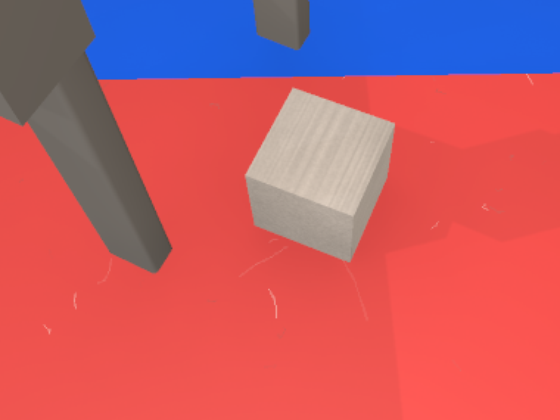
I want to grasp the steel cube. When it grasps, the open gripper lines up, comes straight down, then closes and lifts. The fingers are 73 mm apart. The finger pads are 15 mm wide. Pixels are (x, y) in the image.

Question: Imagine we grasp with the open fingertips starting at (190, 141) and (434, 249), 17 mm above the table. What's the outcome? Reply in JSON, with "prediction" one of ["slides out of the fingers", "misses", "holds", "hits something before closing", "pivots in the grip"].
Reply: {"prediction": "holds"}
